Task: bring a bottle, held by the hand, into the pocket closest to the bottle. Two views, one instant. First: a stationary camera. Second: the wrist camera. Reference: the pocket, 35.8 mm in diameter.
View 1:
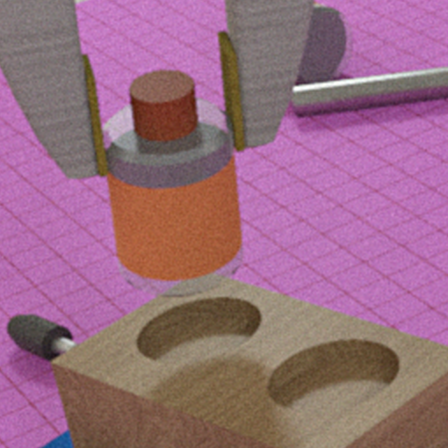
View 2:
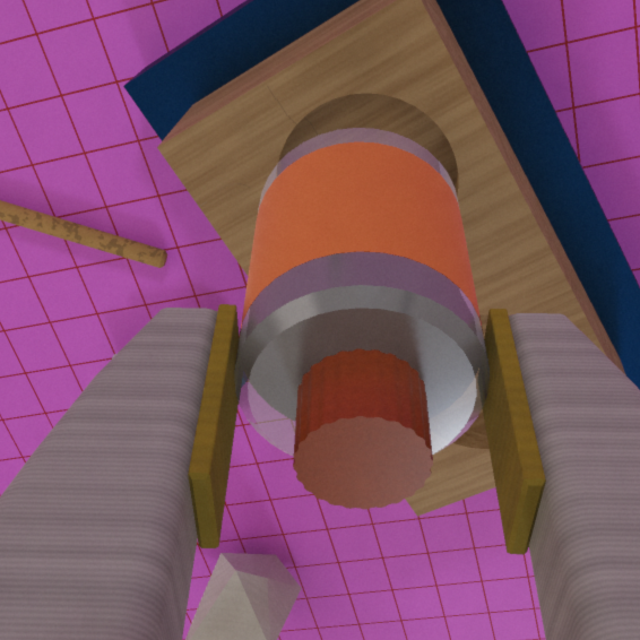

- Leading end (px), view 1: (181, 264)
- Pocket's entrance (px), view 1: (199, 329)
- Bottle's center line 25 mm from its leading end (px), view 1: (173, 189)
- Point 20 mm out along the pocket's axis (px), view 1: (184, 267)
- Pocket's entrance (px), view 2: (366, 184)
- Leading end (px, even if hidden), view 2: (358, 213)
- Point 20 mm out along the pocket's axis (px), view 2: (359, 225)
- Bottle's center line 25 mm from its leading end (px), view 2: (359, 301)
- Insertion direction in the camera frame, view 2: [0.11, -0.51, 0.85]
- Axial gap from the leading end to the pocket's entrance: 0.0201 m
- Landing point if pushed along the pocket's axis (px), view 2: (365, 173)
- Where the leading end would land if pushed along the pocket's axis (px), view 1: (196, 326)
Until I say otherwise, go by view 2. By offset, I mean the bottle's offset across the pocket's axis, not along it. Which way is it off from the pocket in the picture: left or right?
Left
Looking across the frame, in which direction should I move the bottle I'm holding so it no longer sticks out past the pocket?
To the right.
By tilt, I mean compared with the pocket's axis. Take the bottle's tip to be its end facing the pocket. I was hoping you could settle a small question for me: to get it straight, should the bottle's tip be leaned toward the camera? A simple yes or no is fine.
No
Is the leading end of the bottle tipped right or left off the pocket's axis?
Left
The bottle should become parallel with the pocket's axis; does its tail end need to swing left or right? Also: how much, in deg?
6 deg left
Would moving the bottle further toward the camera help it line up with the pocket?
No
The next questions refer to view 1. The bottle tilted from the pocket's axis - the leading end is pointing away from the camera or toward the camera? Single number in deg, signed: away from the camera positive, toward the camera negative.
9
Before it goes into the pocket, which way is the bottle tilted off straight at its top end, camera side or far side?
Camera side
